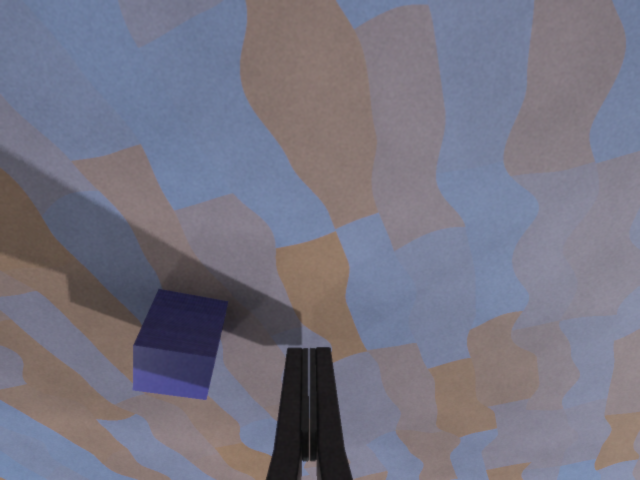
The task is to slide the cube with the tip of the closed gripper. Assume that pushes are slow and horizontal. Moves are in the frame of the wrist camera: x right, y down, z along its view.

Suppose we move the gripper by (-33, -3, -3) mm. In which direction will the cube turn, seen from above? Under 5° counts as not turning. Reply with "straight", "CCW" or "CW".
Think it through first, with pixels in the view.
The push goes from (308, 363) to (199, 357).
In the view, it goes mostly left.
The center of mass is at (182, 344). Projected to the push's height, it's at (183, 340).
The push's line passes below the center of mass.
Pushing left, below the center of mass, turns it clockwise.
Answer: CW
